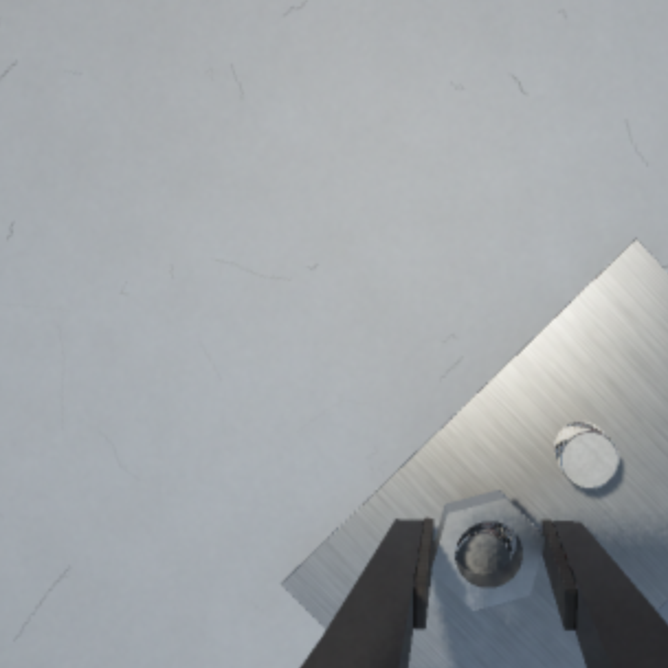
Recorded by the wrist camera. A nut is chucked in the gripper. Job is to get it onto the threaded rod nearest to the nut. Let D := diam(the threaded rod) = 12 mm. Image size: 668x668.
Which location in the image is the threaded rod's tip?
(483, 560)

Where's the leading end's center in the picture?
(484, 542)

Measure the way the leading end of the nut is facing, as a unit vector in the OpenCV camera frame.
[-0.09, -0.12, 0.99]

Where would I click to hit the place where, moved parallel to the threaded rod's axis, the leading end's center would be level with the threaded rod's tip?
(484, 541)

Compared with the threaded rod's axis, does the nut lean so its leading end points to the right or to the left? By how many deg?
left, 7 deg

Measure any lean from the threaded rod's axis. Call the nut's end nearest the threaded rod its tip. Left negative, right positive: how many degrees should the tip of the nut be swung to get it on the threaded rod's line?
7°

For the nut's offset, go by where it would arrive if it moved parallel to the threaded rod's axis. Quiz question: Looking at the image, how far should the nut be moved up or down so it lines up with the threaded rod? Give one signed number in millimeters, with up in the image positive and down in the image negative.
-4.0 mm

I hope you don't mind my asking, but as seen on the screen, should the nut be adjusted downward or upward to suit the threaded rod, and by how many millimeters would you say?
Downward, 4.0 mm
